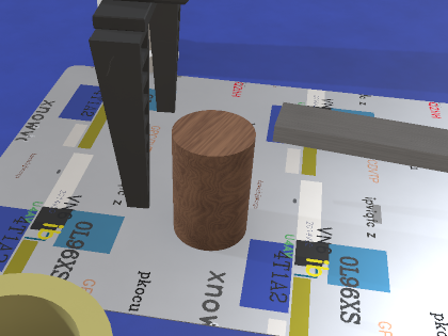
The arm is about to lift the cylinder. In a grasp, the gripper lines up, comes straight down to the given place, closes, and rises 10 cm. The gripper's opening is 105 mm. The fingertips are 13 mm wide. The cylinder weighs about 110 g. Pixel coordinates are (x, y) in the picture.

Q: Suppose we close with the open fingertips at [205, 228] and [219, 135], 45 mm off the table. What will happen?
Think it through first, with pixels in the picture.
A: Way in: clear.
The fingers overlap it by 36 mm from their tips.
Width at the pads: 53 mm
Once gripped, the pads press on it head-on.
Weight: about 110 g
Center of mass: [211, 182], 1 mm horizontally from the middle of where it's gripped
The pads can hold that.
Answer: It's held firmly, and lifts cleanly.
